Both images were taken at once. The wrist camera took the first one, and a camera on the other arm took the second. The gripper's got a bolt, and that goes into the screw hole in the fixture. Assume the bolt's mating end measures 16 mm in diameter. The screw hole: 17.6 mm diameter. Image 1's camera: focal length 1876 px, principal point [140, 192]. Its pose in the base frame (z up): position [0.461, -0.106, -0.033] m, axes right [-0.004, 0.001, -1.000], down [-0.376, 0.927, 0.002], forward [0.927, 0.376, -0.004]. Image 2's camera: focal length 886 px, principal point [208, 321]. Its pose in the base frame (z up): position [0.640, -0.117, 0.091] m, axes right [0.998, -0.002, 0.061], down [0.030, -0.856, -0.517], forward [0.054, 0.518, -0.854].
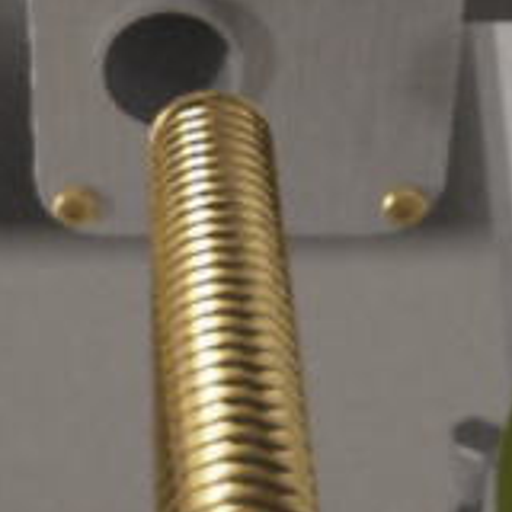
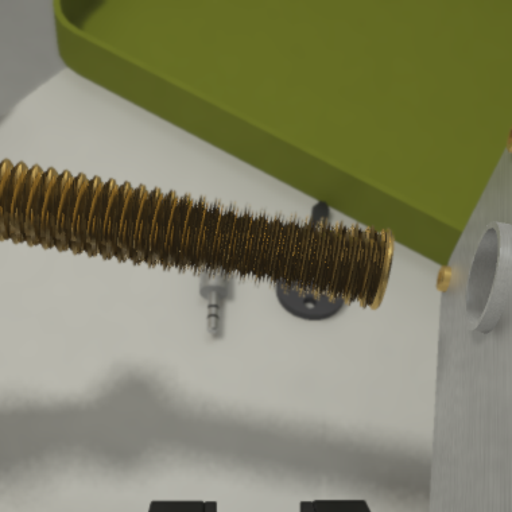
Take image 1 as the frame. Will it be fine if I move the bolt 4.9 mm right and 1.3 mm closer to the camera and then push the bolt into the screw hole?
No. That move goes the wrong way. Shift the bolt 4.9 mm left and 1.3 mm closer to the camera. Then guide it straight in.
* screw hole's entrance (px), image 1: [168, 70]
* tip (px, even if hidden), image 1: [210, 141]
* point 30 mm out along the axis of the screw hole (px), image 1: [173, 192]
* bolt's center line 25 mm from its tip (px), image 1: [218, 254]
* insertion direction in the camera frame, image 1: [0.00, -0.54, 0.84]
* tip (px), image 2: [384, 270]
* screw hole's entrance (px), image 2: [481, 276]
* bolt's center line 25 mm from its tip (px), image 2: [252, 246]
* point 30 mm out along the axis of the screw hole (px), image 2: [317, 245]
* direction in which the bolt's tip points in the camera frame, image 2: [0.98, 0.19, -0.04]
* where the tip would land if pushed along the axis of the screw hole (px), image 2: [472, 286]
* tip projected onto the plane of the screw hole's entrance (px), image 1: [206, 77]
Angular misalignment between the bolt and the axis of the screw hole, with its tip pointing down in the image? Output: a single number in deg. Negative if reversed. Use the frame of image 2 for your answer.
0
